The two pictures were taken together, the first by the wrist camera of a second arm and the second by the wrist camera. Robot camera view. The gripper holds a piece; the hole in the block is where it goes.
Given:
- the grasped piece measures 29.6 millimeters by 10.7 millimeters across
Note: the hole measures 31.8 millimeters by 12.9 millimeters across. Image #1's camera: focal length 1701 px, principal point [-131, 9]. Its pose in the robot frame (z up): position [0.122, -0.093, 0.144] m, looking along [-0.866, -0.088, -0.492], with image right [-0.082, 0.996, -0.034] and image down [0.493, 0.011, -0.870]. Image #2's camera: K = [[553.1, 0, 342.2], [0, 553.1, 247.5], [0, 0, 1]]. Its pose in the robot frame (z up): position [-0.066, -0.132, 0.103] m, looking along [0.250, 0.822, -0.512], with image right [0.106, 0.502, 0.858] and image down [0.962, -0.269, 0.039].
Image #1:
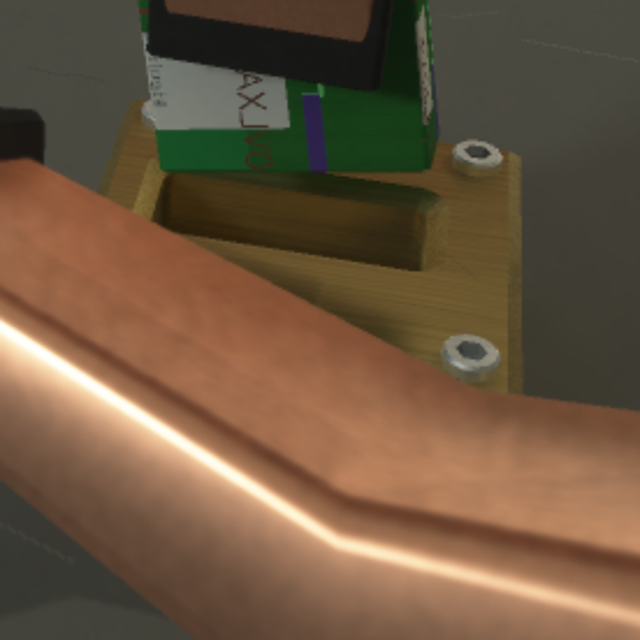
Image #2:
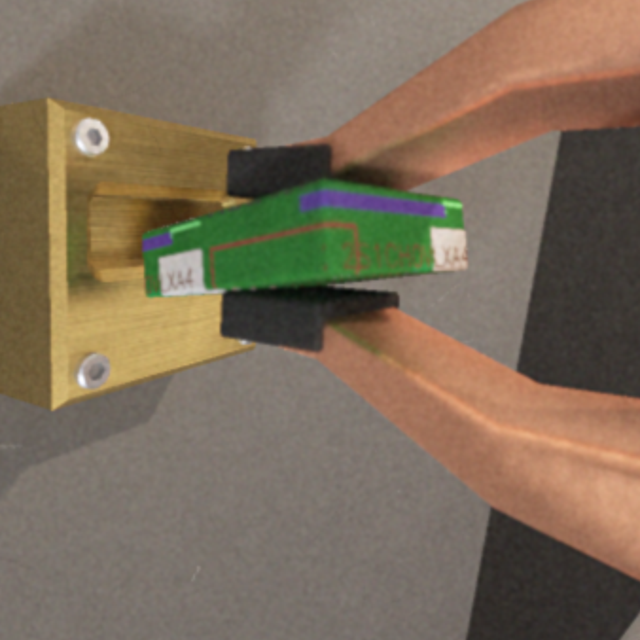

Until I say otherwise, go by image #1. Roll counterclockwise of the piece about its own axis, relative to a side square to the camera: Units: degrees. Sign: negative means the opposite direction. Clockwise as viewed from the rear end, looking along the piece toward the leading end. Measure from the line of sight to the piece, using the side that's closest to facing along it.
-12

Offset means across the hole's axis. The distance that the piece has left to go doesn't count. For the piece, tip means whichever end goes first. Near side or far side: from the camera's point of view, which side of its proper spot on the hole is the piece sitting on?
Near side

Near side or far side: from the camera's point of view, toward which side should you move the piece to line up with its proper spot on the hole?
Far side

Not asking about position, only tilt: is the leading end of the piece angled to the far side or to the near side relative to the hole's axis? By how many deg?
Near side, 11°

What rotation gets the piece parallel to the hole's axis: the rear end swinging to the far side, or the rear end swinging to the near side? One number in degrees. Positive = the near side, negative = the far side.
11

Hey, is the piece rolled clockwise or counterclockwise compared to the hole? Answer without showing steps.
Clockwise

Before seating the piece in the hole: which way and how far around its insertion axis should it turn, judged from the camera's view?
counterclockwise 3°

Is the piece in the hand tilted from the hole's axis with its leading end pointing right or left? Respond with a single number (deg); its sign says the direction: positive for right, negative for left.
11

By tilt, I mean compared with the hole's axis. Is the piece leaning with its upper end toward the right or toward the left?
Its upper end is leaning toward the left.

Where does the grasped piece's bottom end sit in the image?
[298, 155]

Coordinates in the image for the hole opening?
[290, 208]

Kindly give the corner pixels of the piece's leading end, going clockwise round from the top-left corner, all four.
[183, 139], [435, 137], [426, 172], [164, 172]

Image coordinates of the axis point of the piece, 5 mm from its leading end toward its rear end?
[294, 114]

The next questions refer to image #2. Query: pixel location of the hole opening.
[172, 231]

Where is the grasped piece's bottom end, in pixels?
[219, 264]

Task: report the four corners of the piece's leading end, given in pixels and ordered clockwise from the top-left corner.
[143, 235], [278, 239], [281, 288], [146, 295]

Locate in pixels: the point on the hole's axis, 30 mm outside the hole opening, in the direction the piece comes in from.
[302, 235]

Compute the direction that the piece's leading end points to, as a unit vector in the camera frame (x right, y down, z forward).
[-0.73, 0.13, 0.67]

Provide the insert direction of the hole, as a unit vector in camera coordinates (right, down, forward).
[-0.86, -0.04, 0.51]

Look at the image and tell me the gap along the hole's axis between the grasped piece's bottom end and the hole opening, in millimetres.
11.5 mm

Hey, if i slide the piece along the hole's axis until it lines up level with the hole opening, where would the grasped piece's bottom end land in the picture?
[174, 261]

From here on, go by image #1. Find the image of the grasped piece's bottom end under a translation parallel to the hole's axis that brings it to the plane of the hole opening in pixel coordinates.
[289, 237]

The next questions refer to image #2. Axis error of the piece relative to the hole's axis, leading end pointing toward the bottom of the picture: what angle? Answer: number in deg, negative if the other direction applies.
9

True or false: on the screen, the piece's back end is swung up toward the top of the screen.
True
